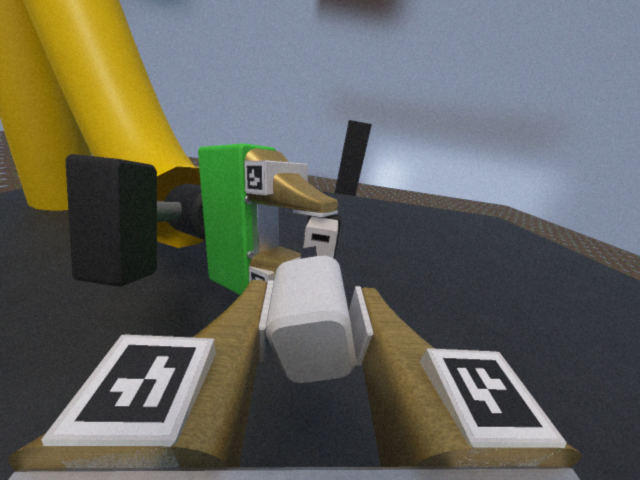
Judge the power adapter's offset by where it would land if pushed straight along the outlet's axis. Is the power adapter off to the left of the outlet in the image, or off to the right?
It's off to the left.

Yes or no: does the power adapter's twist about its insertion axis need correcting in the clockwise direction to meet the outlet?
Yes

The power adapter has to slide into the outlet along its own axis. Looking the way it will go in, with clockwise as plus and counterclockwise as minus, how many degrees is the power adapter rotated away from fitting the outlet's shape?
-17°

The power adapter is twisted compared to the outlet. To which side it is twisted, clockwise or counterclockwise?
Counterclockwise

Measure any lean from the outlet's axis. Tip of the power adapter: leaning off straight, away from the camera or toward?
Toward

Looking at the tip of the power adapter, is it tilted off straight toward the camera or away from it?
Toward

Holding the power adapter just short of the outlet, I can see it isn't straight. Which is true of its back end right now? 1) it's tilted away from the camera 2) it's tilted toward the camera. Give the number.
1

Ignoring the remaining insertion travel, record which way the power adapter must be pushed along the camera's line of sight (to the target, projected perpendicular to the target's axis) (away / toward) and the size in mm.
Toward, 2 mm

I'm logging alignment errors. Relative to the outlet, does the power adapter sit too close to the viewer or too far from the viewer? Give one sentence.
It sits too far from the viewer.

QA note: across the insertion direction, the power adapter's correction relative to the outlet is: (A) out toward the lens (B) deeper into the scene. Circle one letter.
A

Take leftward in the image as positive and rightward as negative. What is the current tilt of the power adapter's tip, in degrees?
10°

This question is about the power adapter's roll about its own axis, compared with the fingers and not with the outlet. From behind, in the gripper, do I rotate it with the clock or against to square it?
with
